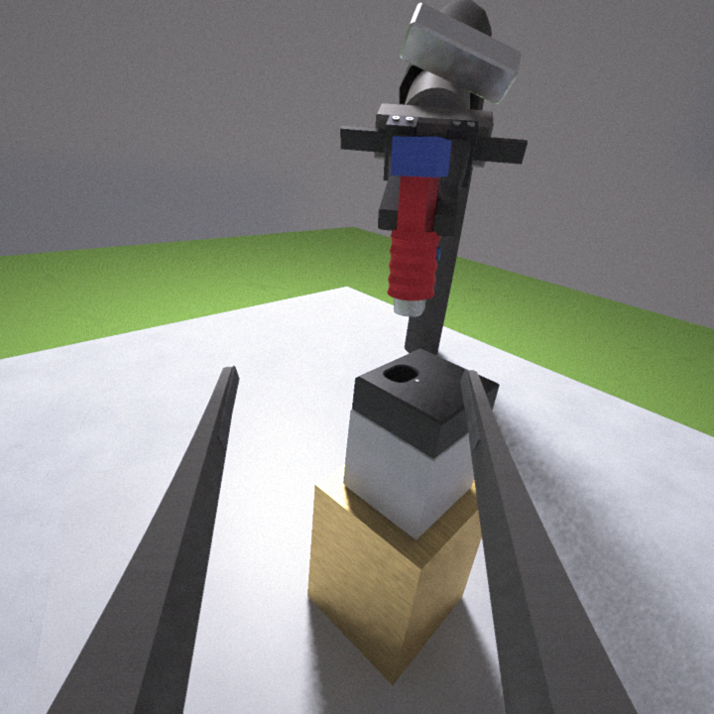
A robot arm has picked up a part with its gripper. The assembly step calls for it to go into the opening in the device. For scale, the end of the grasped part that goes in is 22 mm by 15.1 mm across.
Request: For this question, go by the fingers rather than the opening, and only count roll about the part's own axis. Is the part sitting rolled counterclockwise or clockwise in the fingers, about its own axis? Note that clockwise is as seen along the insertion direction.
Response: clockwise
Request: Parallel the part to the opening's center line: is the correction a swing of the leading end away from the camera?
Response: yes
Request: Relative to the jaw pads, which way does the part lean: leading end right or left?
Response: right
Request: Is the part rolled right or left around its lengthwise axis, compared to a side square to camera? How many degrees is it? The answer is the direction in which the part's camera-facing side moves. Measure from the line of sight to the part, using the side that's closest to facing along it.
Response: left, 12°
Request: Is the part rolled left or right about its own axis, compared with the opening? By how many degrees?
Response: right, 23°
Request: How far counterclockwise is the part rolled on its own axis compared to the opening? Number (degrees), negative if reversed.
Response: 23
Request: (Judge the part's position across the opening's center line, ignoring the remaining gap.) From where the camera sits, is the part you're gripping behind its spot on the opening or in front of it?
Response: In front
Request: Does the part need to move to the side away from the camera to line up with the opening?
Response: Yes
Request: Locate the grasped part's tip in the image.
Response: [409, 310]
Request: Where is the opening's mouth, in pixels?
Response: [401, 373]
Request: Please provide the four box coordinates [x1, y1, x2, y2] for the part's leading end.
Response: [394, 304, 424, 316]
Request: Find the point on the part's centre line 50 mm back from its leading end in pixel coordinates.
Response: [417, 212]
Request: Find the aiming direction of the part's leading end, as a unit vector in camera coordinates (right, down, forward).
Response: [-0.03, 0.91, 0.42]
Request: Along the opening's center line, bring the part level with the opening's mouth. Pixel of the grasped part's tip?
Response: [398, 378]
